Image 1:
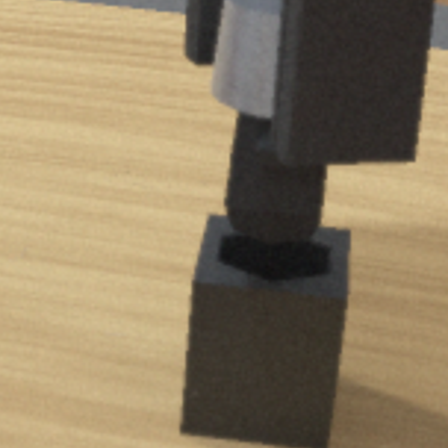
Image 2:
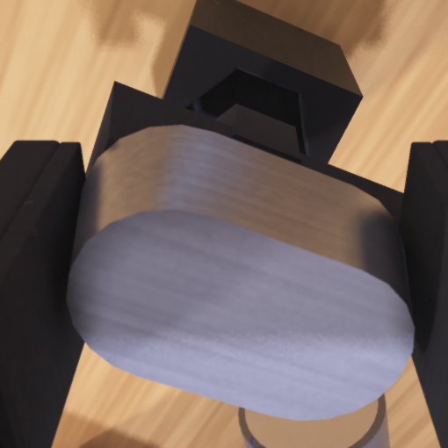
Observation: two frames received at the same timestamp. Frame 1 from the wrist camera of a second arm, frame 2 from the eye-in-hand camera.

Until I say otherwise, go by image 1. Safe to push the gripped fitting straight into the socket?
Yes. It's lined up and straight, so slide it straight in.
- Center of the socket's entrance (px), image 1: (275, 254)
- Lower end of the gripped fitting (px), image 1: (273, 226)
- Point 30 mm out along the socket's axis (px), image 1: (292, 76)
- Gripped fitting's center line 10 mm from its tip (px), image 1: (278, 168)
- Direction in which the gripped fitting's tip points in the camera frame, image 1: [-0.02, 0.85, 0.53]
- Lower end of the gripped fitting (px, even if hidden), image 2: (245, 152)
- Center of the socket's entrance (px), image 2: (246, 134)
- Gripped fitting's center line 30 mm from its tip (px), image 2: (244, 270)
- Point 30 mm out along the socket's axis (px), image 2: (246, 241)
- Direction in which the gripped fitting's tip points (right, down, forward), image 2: [0.00, -0.53, 0.85]
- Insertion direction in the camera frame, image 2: [0.00, -0.53, 0.85]
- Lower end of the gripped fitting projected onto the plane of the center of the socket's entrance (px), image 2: (245, 139)
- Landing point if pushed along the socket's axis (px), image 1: (270, 253)
